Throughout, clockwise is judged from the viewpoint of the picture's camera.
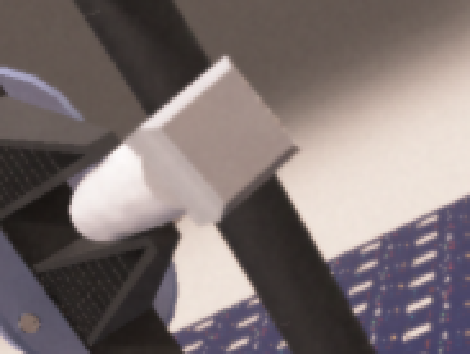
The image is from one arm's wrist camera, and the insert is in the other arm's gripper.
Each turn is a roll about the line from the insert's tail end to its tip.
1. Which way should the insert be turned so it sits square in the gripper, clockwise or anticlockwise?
Clockwise

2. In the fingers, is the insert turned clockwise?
No
